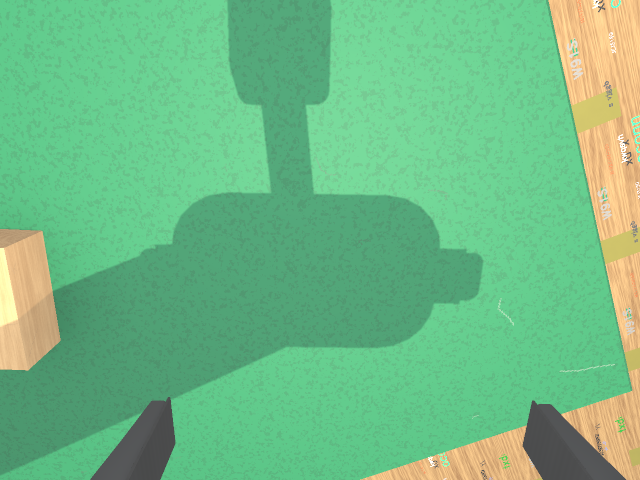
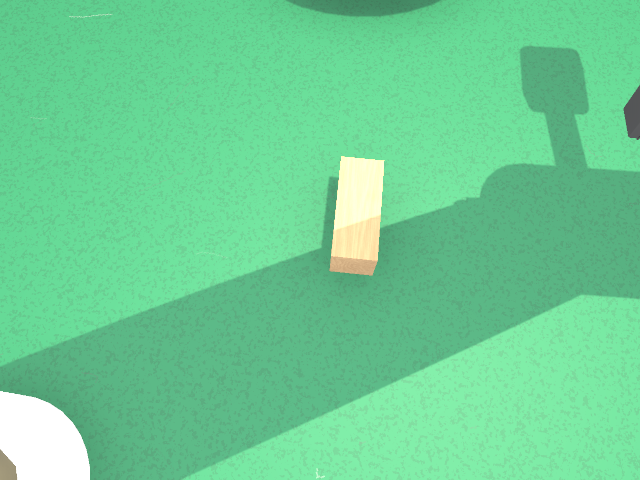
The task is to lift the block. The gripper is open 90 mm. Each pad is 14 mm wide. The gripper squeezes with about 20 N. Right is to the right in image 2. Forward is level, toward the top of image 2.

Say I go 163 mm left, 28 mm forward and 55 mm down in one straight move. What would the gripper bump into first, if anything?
Nothing
